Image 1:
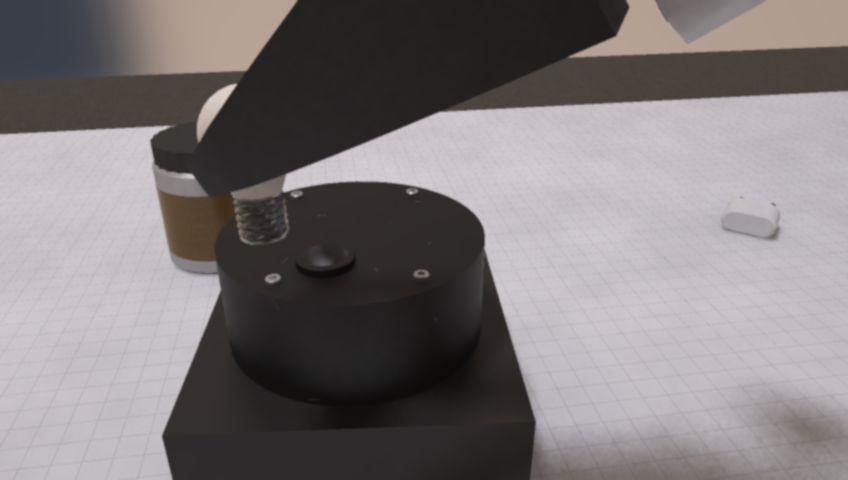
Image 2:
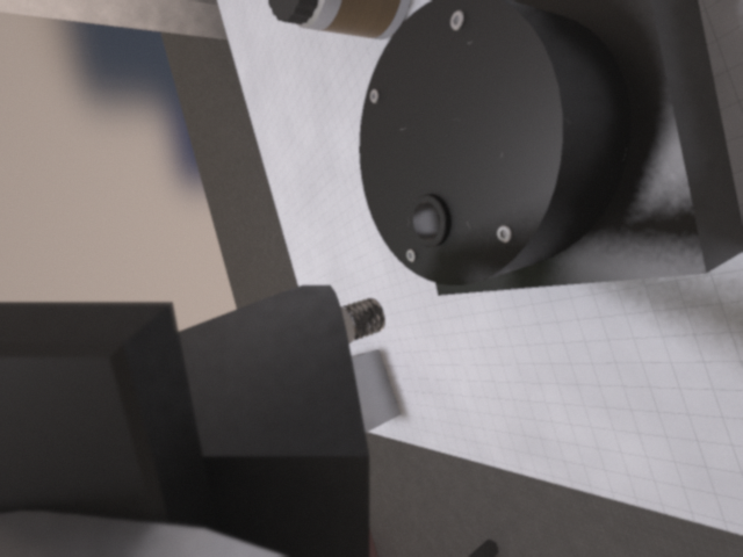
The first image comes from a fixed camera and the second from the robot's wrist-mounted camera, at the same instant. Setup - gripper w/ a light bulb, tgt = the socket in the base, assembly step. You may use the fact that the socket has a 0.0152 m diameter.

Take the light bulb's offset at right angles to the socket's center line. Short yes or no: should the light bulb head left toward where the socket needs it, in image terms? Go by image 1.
No
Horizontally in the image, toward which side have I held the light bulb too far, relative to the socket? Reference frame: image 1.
The left.
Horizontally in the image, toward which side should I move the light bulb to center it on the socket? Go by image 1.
The right.
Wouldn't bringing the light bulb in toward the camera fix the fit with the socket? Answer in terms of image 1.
No
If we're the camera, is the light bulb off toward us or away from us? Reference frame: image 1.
toward us
